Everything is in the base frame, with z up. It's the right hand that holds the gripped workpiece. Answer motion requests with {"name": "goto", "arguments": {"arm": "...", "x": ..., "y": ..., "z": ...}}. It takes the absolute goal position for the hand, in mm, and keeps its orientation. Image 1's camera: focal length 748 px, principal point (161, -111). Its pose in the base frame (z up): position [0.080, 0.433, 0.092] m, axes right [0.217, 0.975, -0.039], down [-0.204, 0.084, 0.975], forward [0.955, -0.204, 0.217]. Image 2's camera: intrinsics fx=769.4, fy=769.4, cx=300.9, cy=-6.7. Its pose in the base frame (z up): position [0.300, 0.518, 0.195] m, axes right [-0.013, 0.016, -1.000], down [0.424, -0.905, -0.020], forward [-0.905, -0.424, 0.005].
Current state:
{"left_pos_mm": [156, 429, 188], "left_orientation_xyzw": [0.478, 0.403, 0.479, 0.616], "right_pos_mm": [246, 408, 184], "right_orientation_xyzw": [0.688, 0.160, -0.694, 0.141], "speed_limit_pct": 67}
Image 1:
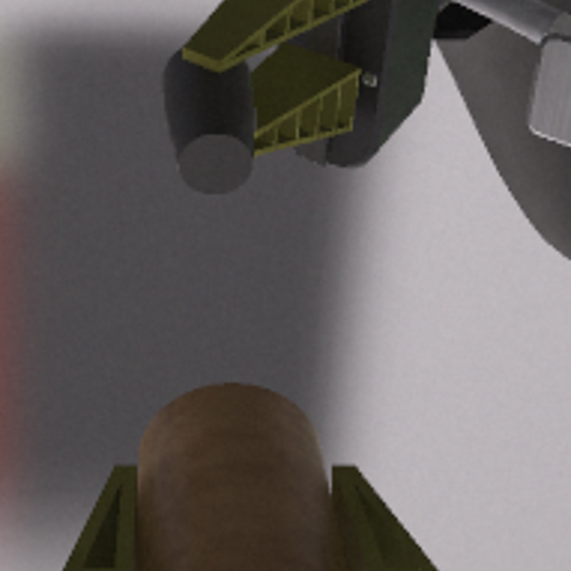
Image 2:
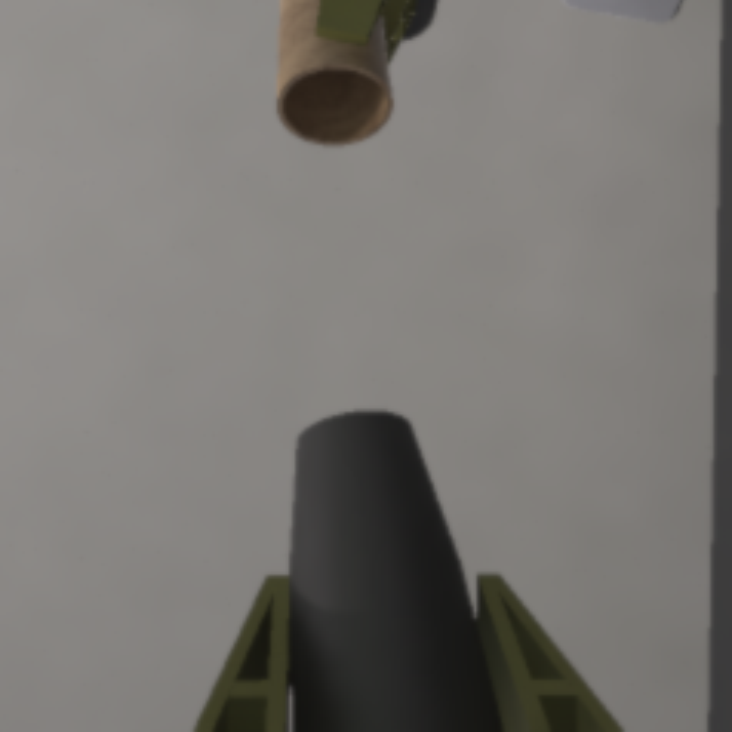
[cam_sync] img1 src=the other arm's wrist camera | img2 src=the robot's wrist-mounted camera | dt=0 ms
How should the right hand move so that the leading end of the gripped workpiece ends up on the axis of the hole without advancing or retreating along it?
{"name": "goto", "arguments": {"arm": "right", "x": 245, "y": 405, "z": 184}}
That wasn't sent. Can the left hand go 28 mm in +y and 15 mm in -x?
{"name": "goto", "arguments": {"arm": "left", "x": 141, "y": 457, "z": 188}}
